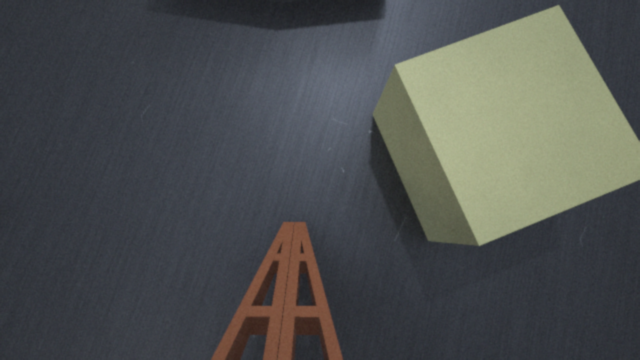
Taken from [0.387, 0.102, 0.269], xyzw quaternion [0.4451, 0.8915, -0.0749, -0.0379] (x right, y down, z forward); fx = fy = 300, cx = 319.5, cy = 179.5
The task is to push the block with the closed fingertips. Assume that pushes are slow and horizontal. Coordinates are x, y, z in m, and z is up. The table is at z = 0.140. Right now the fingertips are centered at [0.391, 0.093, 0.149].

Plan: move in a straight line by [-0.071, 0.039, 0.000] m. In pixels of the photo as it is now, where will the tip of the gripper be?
[471, 145]

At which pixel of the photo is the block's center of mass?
[485, 137]

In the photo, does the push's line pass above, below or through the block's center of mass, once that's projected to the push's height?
Through it

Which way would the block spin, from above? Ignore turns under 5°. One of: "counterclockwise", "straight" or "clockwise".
straight
